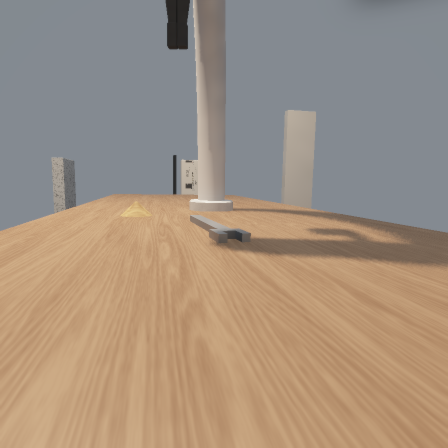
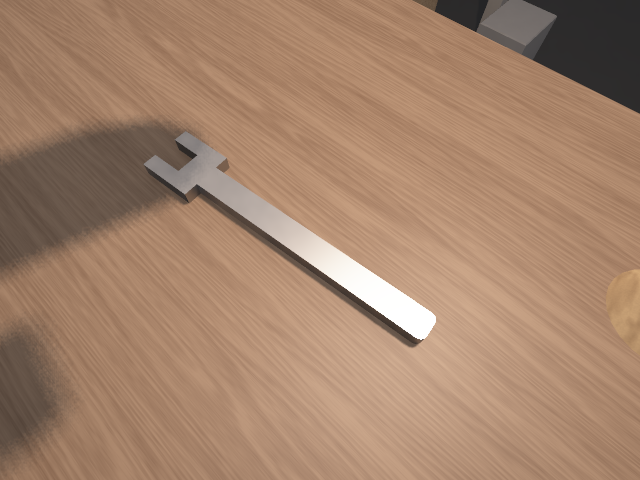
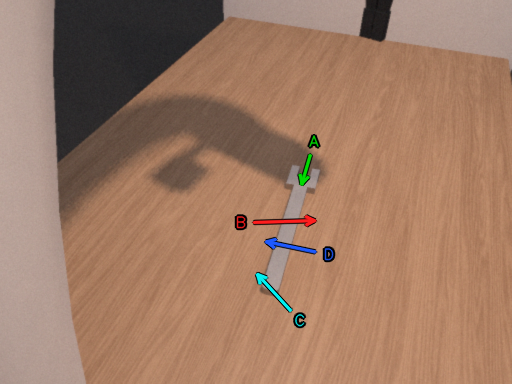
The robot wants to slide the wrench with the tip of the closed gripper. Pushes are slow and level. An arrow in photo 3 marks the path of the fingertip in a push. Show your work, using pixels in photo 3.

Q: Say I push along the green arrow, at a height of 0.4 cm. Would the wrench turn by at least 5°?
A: Center of mass: (291, 217)
Path: (310, 155) to (301, 183)
The line of the push goes through the center of mass.
That leaves almost no lever to turn it.
Answer: No
